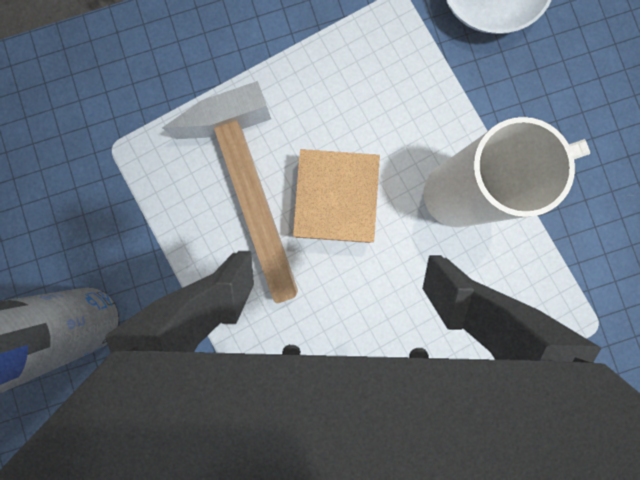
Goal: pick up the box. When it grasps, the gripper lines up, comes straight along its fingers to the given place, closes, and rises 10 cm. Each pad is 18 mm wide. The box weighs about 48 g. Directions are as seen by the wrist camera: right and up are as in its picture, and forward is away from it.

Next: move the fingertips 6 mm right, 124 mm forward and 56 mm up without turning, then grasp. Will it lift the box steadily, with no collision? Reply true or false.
true
